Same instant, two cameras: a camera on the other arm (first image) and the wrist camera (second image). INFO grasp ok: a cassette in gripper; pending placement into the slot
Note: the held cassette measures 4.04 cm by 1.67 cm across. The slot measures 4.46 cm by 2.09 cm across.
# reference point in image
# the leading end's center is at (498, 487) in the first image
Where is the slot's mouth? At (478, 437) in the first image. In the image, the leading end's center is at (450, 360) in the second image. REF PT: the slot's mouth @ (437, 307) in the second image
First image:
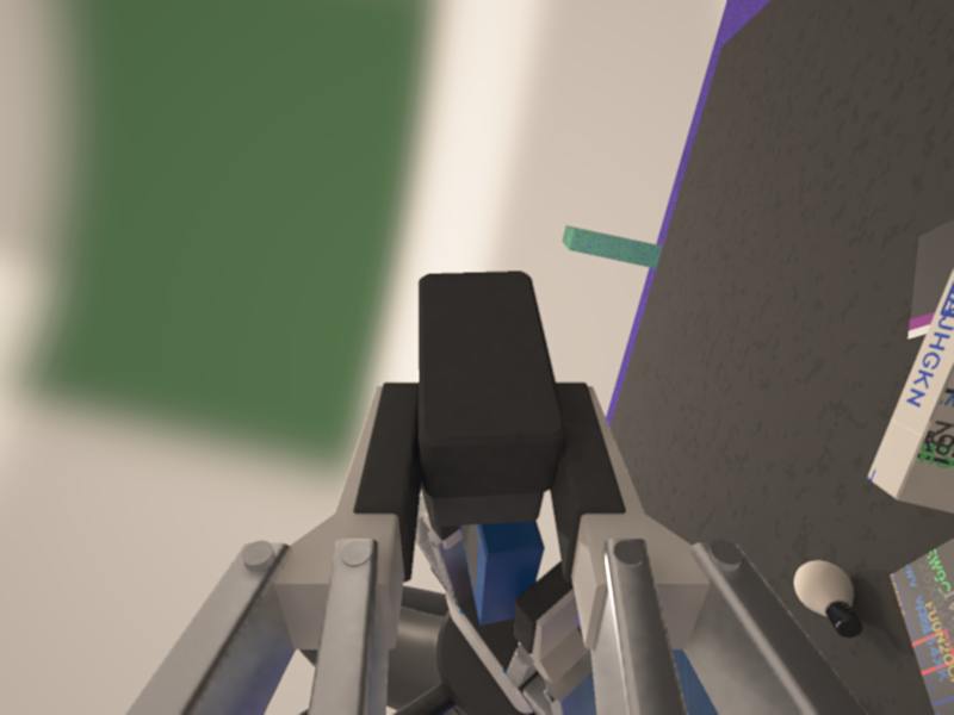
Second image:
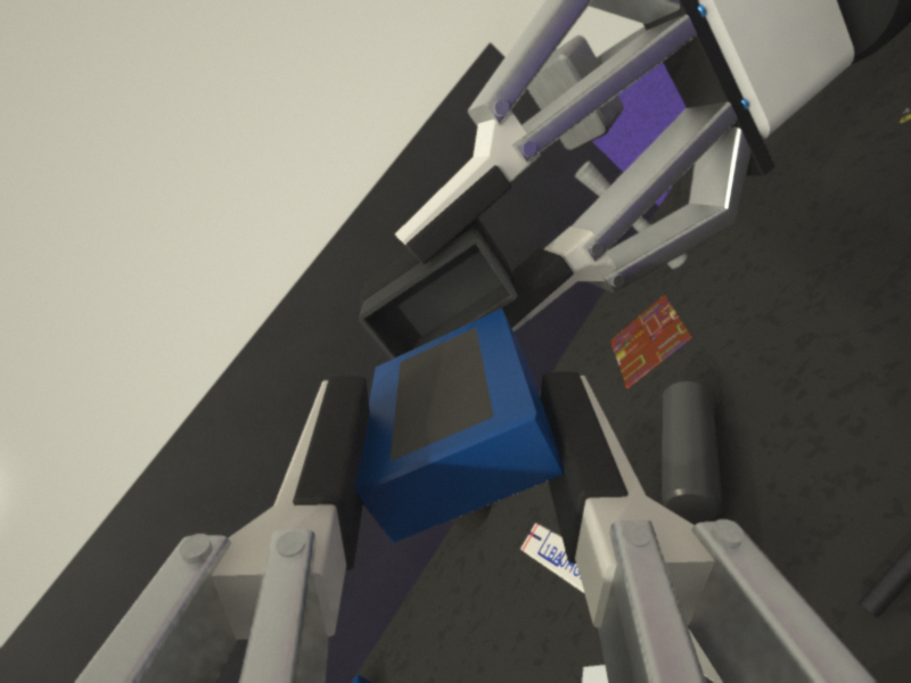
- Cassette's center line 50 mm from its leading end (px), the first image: (491, 560)
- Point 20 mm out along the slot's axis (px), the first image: (476, 478)
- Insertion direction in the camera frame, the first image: [0.02, -0.69, -0.72]
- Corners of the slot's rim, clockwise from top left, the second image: (364, 319), (476, 245), (510, 295), (402, 364)
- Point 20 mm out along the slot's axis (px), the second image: (438, 333)
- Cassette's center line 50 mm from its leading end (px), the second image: (459, 472)
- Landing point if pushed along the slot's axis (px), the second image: (447, 323)
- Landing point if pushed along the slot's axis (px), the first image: (503, 434)
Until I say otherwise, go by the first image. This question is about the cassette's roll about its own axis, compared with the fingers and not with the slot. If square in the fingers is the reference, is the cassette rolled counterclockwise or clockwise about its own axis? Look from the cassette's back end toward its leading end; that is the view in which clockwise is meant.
Counterclockwise
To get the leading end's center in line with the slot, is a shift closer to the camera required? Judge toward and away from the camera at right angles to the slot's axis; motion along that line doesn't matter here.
Yes
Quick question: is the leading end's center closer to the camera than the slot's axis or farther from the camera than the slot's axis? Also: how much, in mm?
Farther, 2 mm
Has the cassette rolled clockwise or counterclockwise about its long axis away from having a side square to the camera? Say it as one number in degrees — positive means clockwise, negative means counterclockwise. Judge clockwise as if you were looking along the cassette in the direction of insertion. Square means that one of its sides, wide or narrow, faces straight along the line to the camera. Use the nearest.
19
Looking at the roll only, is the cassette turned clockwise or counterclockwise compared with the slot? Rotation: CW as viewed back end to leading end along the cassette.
Clockwise
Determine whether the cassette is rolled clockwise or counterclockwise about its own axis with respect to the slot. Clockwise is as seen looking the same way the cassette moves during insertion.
Clockwise
